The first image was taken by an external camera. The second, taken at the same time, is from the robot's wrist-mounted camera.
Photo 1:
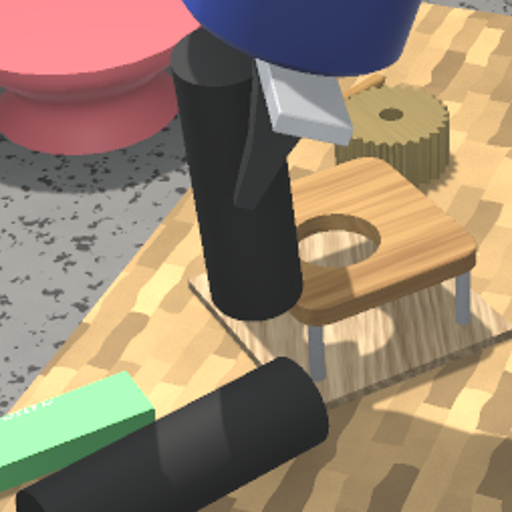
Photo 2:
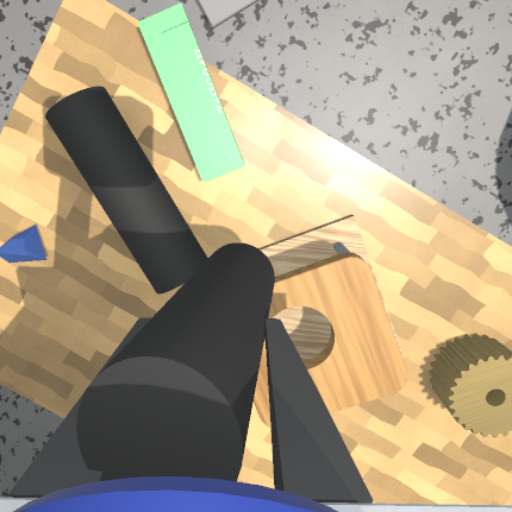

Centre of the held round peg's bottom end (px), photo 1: (256, 288)
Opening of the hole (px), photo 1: (334, 239)
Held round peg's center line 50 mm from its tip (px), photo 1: (238, 169)
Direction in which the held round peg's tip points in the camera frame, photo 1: [0.15, 0.76, 0.63]
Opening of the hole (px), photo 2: (299, 338)
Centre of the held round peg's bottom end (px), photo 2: (239, 277)
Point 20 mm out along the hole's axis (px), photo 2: (306, 366)
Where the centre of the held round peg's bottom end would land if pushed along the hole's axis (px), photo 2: (239, 274)
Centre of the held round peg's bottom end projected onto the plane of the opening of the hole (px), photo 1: (257, 297)
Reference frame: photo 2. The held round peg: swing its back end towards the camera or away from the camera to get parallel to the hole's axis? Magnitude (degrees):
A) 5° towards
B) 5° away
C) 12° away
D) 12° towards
B
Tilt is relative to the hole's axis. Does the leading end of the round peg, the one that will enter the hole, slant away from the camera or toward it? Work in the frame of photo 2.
away
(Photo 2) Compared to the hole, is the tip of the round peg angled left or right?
Right.
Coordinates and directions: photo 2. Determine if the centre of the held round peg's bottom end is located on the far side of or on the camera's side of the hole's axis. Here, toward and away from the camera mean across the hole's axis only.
Camera's side
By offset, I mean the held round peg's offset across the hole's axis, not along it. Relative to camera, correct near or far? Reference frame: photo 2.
Far
